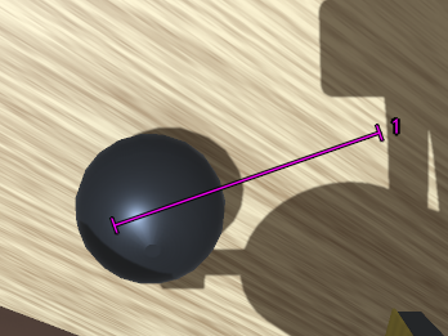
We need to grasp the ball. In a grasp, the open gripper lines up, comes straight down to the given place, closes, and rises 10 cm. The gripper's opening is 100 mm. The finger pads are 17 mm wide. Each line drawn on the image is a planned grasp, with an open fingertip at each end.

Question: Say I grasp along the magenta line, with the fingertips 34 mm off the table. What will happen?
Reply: A finger hits the ball on the way in.
